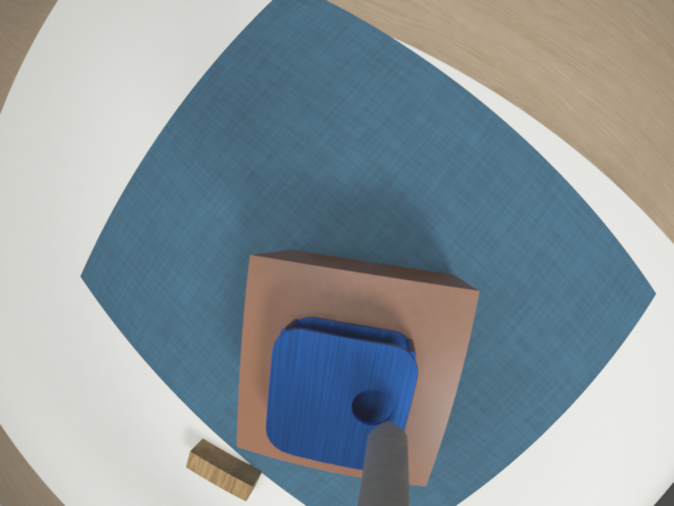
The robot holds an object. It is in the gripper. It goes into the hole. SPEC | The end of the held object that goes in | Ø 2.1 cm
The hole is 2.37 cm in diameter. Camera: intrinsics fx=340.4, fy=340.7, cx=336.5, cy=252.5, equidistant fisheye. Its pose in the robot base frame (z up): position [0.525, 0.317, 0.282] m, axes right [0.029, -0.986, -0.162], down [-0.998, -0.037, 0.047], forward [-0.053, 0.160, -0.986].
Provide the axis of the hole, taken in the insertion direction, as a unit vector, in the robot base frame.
[0.00, 0.00, -1.00]

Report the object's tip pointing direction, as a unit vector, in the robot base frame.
[0.02, 0.01, -1.00]

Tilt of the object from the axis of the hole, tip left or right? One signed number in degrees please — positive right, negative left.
0

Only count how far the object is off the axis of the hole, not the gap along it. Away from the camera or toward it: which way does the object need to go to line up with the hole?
toward

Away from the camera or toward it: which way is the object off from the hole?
away

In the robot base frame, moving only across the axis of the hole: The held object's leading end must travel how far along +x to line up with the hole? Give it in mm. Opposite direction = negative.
8.7

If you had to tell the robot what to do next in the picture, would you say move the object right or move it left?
I'd say move it left.

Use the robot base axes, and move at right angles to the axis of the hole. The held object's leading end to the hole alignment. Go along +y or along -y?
+y

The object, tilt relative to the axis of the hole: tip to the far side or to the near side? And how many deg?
near side, 1°
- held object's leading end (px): (388, 428)
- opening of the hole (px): (372, 408)
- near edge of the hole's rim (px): (373, 389)
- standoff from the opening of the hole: 6.7 mm
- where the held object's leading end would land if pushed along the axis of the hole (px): (388, 422)
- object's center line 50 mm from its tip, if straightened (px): (384, 485)
